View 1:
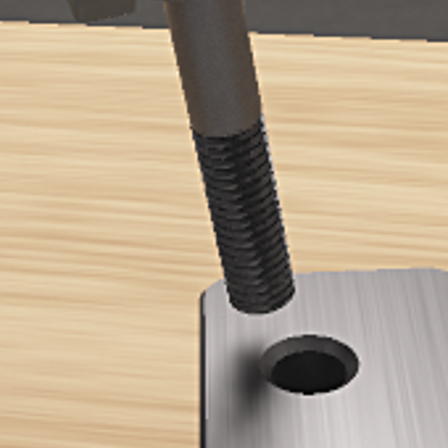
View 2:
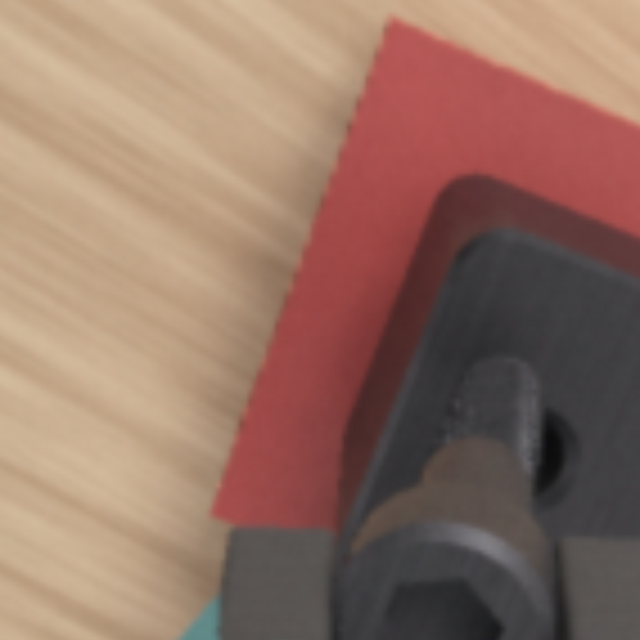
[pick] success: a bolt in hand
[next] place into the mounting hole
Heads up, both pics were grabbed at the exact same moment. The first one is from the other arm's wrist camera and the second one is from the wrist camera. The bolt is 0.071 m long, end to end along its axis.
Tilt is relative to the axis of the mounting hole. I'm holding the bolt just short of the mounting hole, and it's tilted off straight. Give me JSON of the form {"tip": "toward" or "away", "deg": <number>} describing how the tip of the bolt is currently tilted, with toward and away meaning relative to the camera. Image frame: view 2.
{"tip": "away", "deg": 3}
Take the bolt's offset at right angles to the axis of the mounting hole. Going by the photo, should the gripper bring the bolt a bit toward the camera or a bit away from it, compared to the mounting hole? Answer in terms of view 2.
A bit away from the camera, 12.0 mm.
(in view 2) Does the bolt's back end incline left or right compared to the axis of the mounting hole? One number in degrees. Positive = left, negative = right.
+8
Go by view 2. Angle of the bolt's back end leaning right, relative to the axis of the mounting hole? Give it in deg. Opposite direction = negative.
-8
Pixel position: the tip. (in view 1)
(262, 295)
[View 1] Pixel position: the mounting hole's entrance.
(309, 364)
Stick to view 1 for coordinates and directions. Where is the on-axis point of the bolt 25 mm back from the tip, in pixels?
(237, 173)
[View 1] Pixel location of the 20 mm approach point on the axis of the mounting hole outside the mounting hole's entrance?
(310, 266)
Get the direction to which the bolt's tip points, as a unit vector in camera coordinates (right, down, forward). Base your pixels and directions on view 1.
[0.20, 0.71, 0.68]
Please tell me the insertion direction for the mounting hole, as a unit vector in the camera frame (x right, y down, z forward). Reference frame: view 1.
[0.05, 0.75, 0.66]
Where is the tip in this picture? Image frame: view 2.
(500, 398)
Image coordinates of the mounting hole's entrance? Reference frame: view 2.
(520, 460)
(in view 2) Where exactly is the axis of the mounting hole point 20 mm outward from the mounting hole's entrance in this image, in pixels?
(535, 511)
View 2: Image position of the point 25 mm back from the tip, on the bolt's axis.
(485, 457)
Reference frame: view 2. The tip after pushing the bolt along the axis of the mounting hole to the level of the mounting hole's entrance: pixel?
(495, 381)
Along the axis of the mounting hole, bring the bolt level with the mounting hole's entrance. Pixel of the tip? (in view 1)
(263, 334)
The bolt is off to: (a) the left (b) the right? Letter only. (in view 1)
a
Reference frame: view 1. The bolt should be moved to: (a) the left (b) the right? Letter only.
b
